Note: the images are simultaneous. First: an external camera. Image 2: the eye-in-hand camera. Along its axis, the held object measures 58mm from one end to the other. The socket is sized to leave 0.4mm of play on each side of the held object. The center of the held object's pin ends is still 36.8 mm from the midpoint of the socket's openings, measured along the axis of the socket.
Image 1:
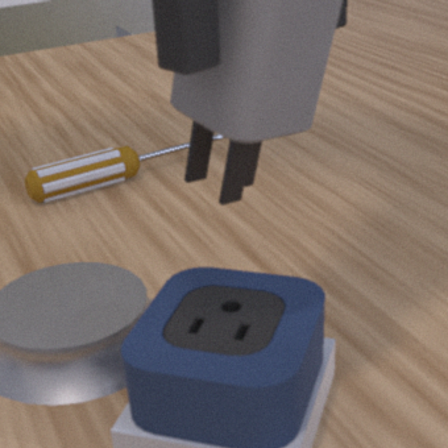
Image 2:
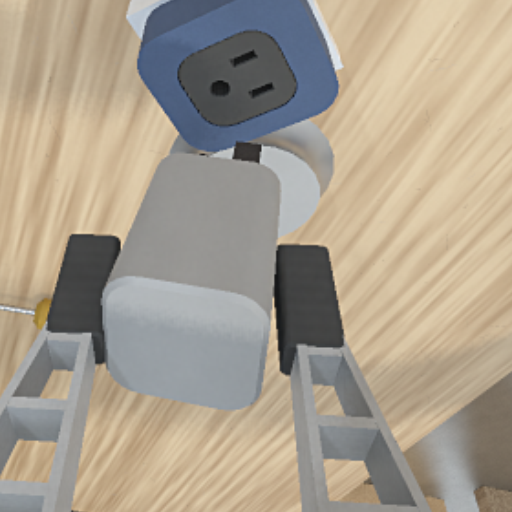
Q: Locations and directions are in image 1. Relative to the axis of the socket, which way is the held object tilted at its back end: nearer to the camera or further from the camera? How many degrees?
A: Nearer, 1°
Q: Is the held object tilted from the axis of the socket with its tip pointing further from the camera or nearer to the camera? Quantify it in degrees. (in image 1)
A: Further, 1°
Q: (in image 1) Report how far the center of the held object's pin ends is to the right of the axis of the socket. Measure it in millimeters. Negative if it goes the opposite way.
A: 2.4
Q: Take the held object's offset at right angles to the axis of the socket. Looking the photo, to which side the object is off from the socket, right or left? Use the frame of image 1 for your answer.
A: Right
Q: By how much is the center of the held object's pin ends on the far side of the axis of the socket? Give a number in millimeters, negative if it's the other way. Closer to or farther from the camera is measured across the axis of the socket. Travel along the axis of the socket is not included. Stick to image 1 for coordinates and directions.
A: 2.6
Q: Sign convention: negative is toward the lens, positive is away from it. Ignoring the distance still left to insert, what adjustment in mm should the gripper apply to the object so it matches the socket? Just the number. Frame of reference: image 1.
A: -2.6
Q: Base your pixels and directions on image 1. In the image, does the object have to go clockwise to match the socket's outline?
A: No.
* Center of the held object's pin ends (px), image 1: [227, 187]
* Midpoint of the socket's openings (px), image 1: [224, 317]
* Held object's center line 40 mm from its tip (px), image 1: [258, 20]
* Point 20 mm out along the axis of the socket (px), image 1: [221, 253]
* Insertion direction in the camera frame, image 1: [0.06, 0.83, 0.55]
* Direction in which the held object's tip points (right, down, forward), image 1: [-0.16, 0.81, 0.56]
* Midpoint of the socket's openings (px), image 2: [237, 81]
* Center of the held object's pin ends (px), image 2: [226, 163]
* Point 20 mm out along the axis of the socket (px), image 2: [239, 122]
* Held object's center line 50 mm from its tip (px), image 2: [190, 314]
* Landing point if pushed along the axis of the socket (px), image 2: [225, 82]
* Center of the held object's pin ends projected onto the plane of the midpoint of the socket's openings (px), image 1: [233, 312]
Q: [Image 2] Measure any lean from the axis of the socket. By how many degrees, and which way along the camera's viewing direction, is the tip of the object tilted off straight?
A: 10° away from the camera
